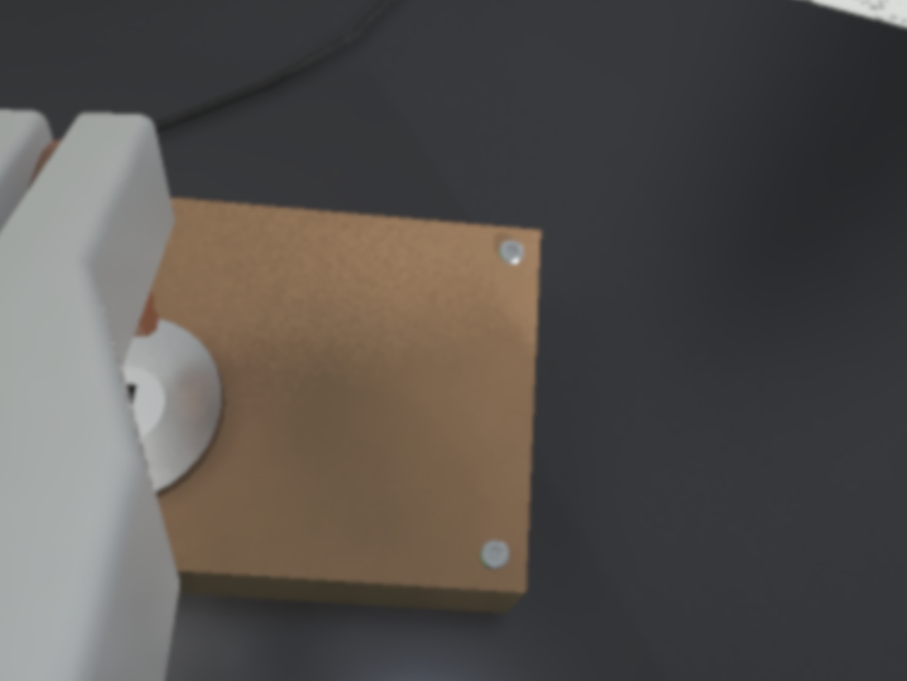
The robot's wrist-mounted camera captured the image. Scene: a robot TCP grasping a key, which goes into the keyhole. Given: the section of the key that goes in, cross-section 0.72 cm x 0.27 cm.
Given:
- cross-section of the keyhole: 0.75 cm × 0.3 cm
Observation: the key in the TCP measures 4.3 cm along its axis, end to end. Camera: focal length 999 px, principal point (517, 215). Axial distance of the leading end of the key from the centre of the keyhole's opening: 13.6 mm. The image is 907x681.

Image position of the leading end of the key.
(149, 323)
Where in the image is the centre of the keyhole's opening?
(123, 405)
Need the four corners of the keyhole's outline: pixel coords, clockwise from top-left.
(119, 383), (137, 384), (127, 427), (109, 426)
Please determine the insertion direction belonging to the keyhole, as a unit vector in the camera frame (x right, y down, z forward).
[-0.10, 0.45, 0.89]
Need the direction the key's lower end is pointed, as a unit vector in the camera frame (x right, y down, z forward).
[-0.03, 0.50, 0.86]
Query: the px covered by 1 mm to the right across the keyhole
6.2
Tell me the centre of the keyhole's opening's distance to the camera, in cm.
18.3 cm
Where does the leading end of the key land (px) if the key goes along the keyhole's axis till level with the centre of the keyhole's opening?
(167, 351)
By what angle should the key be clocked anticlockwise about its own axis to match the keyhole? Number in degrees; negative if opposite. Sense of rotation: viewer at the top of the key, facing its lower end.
-1.1
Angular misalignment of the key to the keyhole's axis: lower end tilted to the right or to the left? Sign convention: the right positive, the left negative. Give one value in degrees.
4.4
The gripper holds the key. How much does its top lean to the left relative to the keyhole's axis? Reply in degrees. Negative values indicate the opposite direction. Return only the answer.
4.4
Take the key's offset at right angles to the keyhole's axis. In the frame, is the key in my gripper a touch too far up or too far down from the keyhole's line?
up
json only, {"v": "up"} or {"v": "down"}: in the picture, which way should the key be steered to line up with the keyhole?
{"v": "down"}
